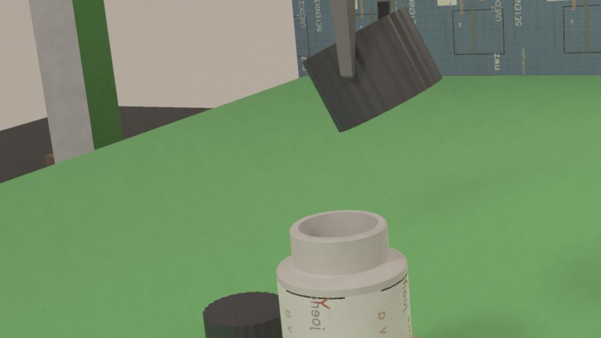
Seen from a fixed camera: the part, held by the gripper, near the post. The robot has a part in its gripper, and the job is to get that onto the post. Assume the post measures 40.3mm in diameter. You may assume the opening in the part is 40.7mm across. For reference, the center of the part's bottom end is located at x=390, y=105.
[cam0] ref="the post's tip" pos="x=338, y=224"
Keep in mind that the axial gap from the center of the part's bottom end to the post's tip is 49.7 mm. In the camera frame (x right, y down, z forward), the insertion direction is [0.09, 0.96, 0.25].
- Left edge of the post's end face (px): x=291, y=227
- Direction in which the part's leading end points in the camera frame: [0.47, 0.88, 0.08]
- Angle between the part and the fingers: 27.6 degrees
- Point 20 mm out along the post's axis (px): x=334, y=177
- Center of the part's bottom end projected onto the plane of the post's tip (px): x=398, y=227
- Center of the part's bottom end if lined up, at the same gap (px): x=328, y=105

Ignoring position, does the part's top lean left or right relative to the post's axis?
Left

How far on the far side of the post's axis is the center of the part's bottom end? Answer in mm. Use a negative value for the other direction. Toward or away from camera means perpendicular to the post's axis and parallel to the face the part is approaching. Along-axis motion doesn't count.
-9

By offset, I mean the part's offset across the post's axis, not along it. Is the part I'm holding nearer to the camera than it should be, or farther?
It's nearer than it should be.

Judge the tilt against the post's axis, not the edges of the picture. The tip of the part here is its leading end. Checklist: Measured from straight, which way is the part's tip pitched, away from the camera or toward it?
The tip is pitched 7.5° toward the camera.

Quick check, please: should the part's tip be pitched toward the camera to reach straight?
No

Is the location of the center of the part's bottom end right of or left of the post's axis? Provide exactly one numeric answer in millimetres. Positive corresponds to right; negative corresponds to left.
24
